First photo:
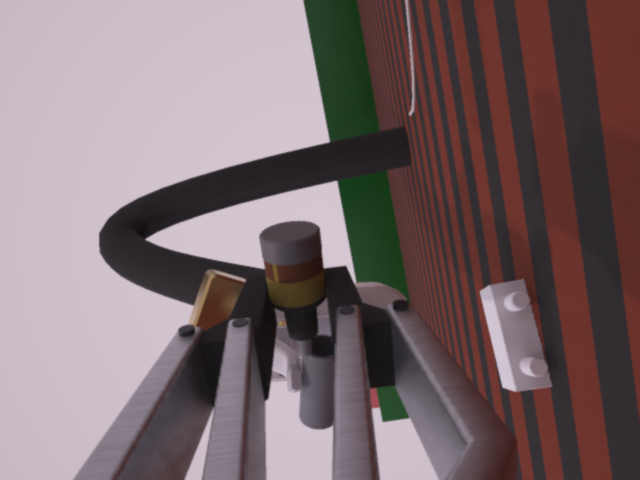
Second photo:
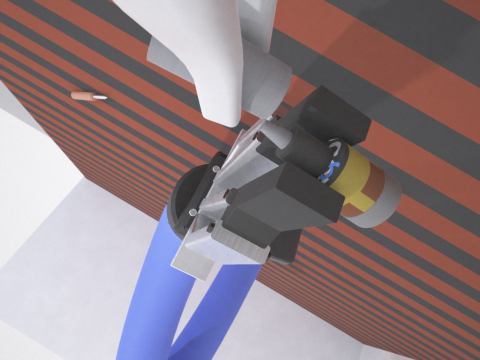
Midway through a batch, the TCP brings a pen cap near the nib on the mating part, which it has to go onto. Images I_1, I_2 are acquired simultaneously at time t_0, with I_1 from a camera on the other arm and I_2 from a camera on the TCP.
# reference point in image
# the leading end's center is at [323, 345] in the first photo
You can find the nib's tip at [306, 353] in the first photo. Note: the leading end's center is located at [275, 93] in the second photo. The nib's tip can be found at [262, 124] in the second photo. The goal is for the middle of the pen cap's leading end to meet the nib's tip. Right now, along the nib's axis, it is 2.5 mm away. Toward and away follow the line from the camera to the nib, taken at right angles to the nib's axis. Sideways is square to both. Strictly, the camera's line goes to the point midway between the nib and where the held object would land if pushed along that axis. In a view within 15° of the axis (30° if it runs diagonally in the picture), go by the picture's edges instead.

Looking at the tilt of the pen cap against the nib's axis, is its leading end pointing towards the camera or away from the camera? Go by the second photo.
Away
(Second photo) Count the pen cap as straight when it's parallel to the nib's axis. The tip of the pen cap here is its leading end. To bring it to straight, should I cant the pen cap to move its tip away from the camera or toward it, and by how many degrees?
Tip toward the camera, 7°
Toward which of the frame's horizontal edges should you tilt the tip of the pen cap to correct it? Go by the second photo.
Toward the bottom edge
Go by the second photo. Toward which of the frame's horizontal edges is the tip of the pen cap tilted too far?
Toward the top edge
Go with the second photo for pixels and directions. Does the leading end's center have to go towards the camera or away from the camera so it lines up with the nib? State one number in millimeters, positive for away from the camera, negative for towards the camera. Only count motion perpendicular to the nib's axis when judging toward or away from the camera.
2
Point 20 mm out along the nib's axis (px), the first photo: [312, 396]
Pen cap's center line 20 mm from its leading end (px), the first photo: [320, 387]
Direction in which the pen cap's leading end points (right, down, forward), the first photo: [0.06, -0.92, -0.38]
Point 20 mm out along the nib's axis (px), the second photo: [206, 85]
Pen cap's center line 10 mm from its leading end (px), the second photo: [245, 76]
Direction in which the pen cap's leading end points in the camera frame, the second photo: [0.87, 0.36, 0.33]
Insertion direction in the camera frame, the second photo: [0.83, 0.50, 0.25]
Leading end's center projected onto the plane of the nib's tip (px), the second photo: [282, 98]
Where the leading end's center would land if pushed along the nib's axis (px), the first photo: [322, 340]
